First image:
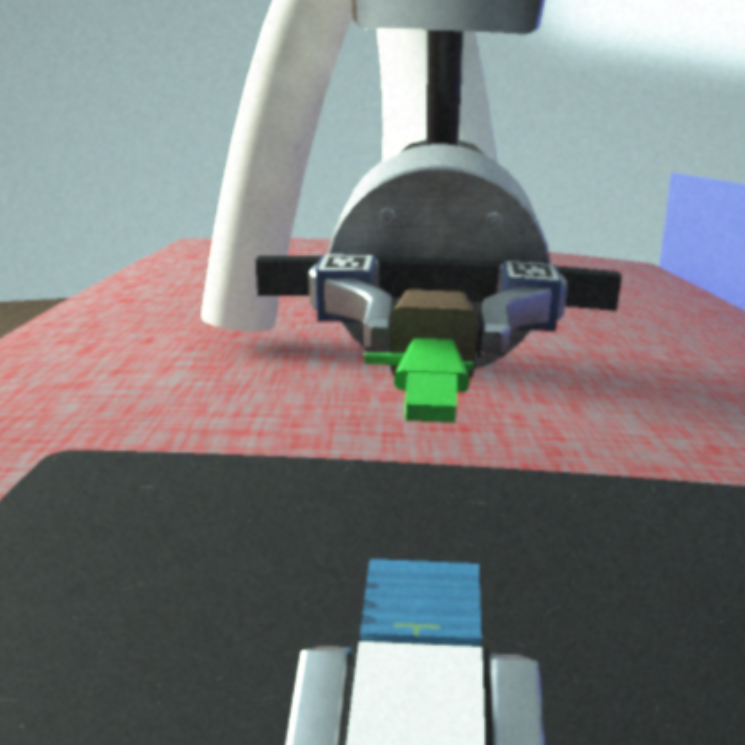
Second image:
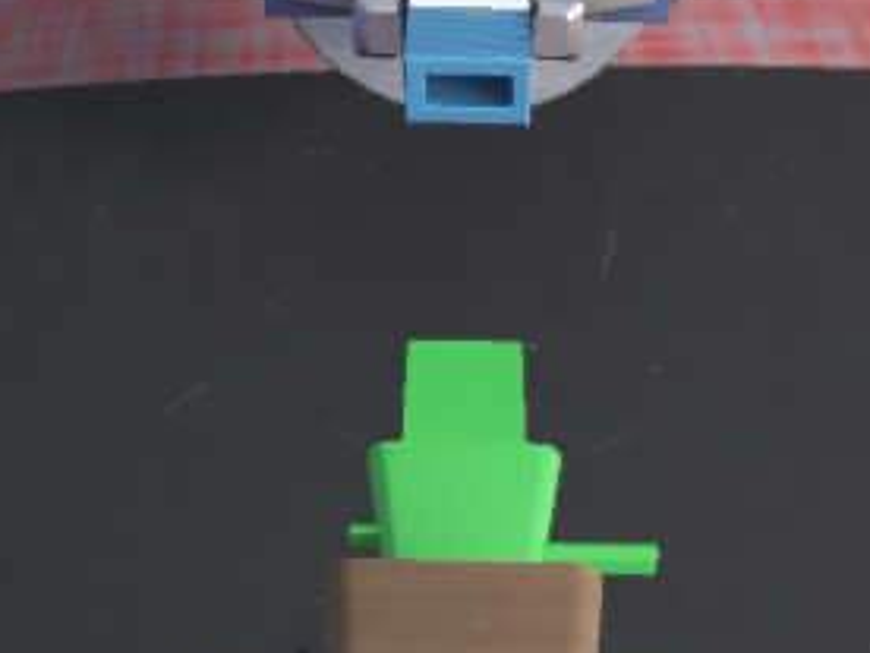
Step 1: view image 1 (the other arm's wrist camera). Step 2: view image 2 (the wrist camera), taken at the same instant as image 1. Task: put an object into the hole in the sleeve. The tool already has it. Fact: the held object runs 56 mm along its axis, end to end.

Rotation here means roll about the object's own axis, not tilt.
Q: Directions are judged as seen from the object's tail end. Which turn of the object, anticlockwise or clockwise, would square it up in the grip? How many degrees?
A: 0°
